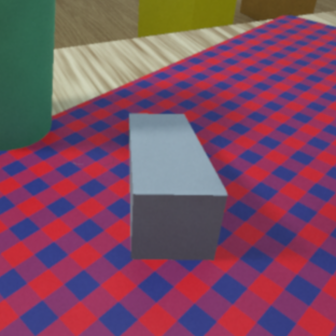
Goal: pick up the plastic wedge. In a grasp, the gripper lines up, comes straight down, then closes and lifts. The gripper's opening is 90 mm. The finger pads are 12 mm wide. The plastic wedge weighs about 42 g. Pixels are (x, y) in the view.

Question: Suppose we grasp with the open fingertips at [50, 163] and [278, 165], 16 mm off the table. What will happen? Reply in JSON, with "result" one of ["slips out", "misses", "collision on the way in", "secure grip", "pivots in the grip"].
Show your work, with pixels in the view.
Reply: Way in: clear.
The fingers overlap it by 7 mm from their tips.
Width at the pads: 28 mm
Once gripped, the pads press on it head-on.
Weight: about 42 g
Center of mass: [166, 174], 0 mm horizontally from the middle of where it's gripped
The pads can hold that.
Answer: {"result": "secure grip"}
